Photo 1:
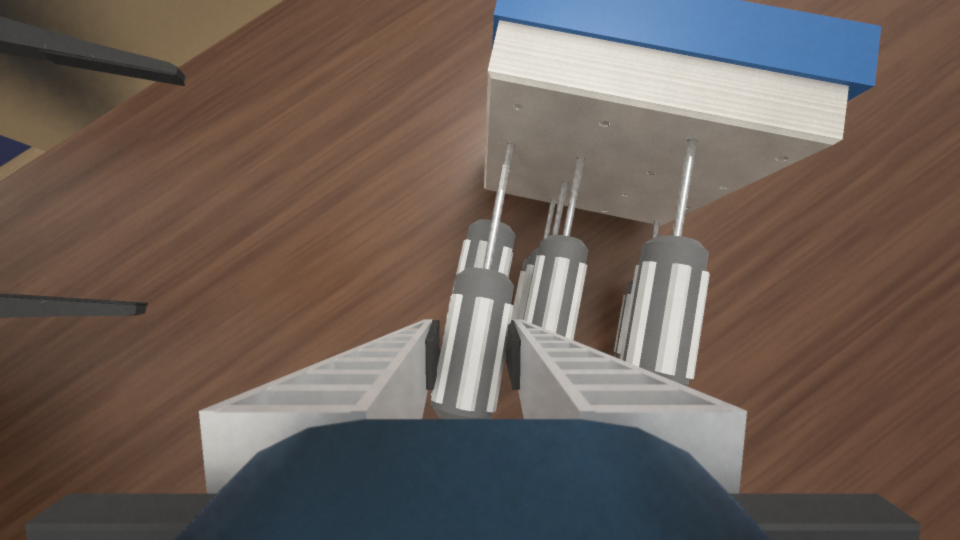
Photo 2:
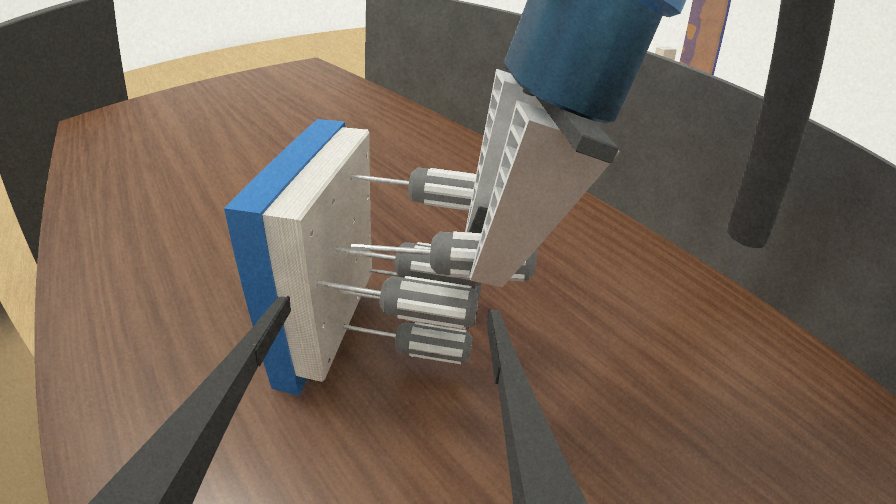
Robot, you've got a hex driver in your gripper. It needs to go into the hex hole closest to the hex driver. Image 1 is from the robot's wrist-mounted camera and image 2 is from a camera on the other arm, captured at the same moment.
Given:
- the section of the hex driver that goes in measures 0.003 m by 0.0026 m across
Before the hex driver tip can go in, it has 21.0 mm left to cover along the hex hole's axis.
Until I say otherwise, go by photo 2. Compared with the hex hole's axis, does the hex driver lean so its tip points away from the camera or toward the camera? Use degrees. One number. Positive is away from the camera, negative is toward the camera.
1
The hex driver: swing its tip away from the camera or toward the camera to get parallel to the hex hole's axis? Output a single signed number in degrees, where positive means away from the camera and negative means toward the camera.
-1
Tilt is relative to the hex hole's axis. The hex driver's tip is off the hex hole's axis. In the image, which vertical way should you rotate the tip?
Up
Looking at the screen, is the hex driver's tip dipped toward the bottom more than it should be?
Yes
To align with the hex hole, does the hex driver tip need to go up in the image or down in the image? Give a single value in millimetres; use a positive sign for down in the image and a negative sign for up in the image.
-3.5
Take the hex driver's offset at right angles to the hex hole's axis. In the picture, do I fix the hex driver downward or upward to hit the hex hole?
Fix it upward in the picture.
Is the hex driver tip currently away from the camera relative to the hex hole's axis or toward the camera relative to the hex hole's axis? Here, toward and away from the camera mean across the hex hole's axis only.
Away
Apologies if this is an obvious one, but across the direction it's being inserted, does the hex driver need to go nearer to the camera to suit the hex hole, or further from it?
nearer
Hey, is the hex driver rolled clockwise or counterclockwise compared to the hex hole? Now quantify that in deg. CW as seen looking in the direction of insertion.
Unclear from this view: probably between 28° clockwise and 11° counterclockwise. A closer look or another angle would help.
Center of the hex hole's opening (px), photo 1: (518, 106)
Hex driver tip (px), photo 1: (505, 165)
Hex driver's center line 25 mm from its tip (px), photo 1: (494, 230)
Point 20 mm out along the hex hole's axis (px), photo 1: (506, 158)
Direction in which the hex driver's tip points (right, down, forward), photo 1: [0.18, -0.97, 0.18]
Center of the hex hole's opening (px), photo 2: (311, 233)
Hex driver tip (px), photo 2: (351, 246)
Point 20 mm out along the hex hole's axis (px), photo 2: (349, 239)
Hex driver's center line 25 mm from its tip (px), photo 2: (400, 250)
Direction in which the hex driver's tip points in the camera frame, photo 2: [-0.99, -0.07, 0.10]
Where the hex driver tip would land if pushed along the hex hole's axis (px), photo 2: (312, 240)
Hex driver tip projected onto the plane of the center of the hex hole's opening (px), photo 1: (517, 113)
